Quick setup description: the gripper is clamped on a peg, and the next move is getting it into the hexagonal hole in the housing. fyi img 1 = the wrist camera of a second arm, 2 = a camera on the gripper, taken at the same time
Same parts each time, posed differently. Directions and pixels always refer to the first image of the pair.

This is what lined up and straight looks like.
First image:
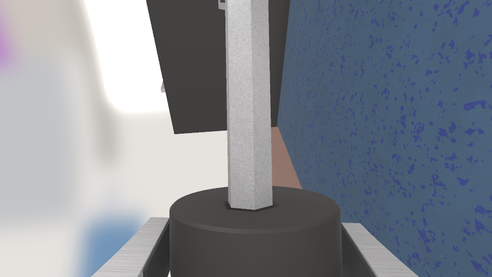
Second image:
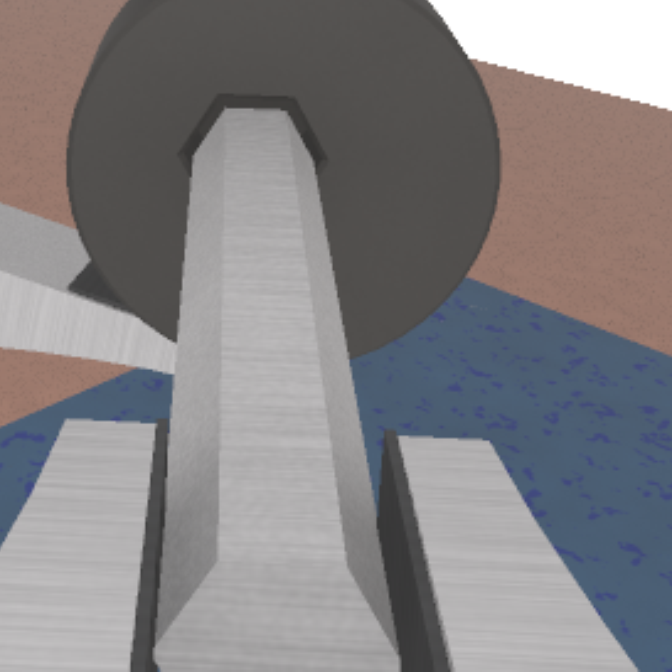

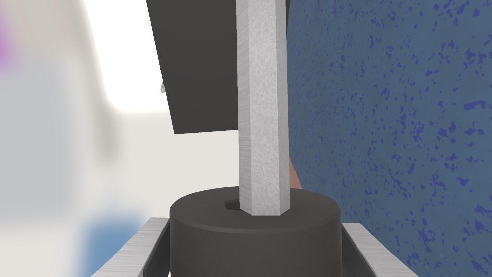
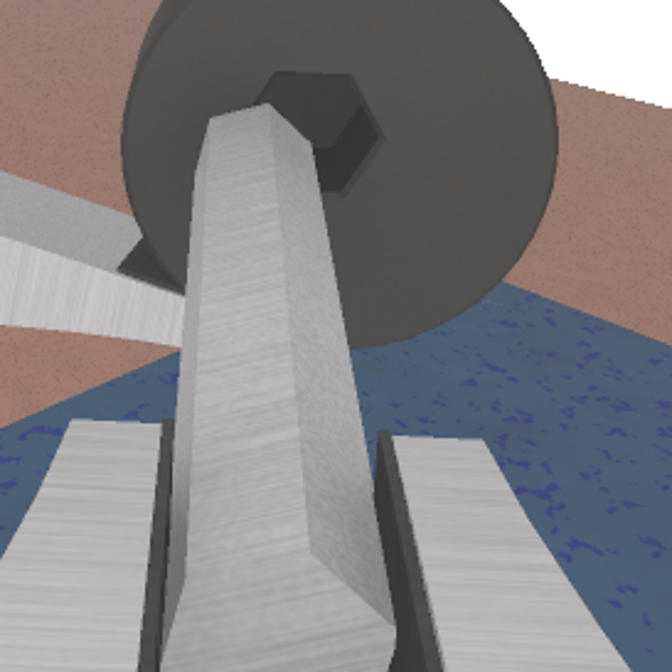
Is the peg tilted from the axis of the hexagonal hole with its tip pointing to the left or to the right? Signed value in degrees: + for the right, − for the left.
0.0

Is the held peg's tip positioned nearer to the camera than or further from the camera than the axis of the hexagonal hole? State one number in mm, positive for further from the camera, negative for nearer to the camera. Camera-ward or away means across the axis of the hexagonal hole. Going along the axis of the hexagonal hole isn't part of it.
-6.5

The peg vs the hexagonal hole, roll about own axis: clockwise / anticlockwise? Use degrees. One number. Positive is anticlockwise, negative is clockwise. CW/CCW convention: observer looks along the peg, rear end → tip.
17.9

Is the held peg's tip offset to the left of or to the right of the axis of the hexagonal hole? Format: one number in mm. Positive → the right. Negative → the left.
5.0

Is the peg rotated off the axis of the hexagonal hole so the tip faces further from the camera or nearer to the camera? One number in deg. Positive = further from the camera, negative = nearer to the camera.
0.0
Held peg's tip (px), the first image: (264, 208)
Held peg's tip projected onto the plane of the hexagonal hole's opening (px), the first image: (264, 209)

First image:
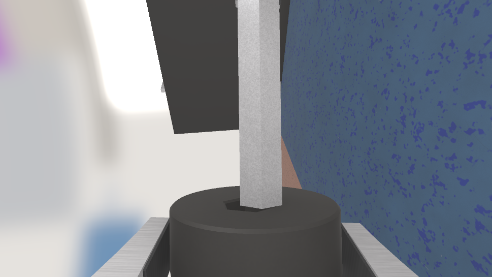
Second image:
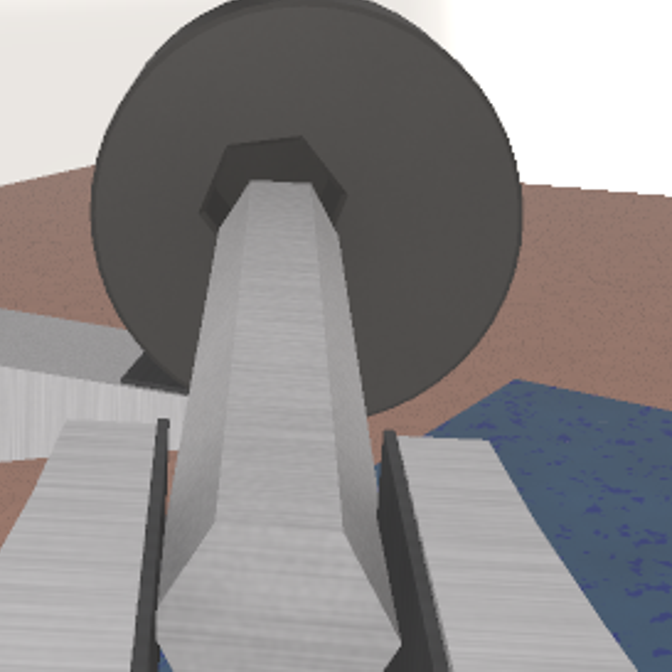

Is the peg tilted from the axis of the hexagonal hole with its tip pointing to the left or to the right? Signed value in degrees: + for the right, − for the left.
-0.3

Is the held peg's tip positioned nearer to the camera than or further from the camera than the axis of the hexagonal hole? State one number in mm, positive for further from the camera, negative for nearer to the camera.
1.0

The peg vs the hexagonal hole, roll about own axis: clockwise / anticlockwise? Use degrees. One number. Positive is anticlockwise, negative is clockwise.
-10.4

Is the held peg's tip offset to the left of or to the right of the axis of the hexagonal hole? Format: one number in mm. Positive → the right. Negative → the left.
3.7

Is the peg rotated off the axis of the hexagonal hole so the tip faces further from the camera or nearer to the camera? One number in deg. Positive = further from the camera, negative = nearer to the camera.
1.1
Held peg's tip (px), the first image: (260, 201)
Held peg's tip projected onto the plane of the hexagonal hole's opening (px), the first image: (260, 202)
